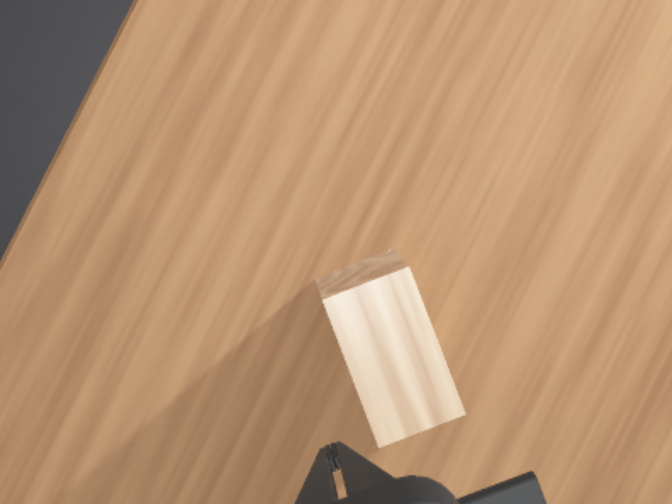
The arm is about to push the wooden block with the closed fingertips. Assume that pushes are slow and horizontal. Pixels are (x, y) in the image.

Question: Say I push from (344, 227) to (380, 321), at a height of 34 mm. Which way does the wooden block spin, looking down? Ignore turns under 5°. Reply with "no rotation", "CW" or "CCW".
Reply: no rotation
